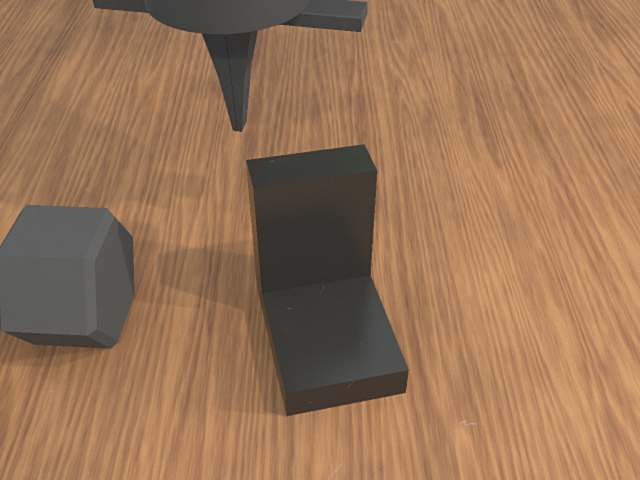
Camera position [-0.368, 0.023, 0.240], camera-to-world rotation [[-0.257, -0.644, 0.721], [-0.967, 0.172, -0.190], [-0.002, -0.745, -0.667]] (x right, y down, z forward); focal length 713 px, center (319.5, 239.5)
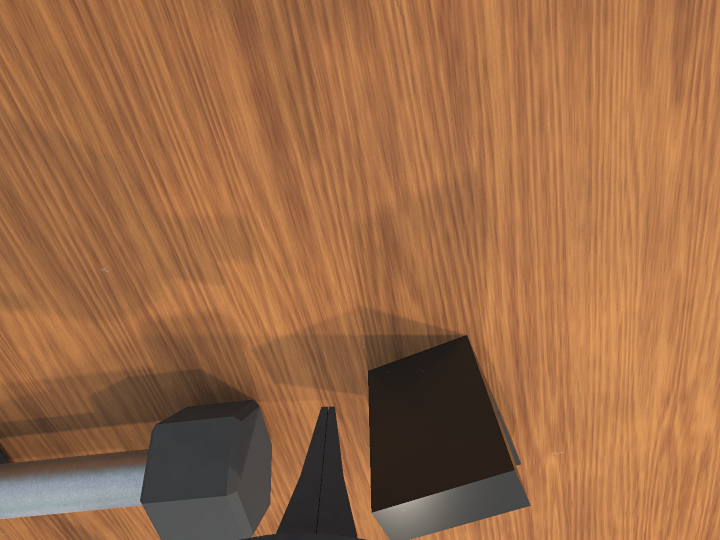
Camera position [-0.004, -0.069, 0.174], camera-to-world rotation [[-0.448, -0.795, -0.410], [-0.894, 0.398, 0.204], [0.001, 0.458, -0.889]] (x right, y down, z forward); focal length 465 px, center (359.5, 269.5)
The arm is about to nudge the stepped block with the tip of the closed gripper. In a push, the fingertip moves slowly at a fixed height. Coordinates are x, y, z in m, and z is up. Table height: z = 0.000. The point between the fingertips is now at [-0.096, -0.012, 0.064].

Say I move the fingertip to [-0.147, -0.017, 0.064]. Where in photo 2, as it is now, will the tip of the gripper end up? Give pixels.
[408, 503]

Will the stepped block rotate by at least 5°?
Yes

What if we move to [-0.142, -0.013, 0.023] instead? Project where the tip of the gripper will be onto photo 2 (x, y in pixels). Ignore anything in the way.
[386, 414]

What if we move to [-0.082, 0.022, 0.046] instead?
[229, 382]

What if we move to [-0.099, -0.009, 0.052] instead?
[328, 397]

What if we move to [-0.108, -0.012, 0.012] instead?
[349, 342]

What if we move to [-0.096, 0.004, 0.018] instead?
[301, 345]

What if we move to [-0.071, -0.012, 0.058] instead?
[289, 344]

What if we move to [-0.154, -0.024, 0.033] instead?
[423, 442]
